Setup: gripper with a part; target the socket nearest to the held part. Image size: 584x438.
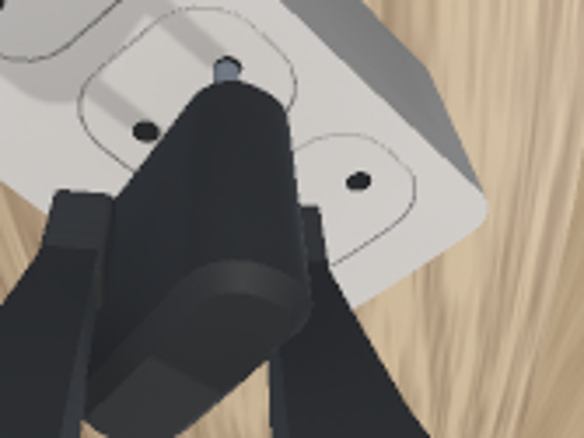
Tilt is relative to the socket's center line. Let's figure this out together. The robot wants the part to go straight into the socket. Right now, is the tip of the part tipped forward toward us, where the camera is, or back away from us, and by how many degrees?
Back away from us, 2 degrees.
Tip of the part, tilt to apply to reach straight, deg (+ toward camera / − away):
2°
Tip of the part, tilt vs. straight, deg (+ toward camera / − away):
-2°
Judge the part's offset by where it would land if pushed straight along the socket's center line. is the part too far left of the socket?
no
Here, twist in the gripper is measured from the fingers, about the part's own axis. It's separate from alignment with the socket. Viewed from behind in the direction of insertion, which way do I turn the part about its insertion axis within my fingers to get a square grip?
Anticlockwise
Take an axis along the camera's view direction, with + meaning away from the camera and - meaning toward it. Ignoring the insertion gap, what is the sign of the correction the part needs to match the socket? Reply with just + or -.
-
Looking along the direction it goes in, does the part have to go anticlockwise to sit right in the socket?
No
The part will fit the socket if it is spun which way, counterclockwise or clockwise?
clockwise
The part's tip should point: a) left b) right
a
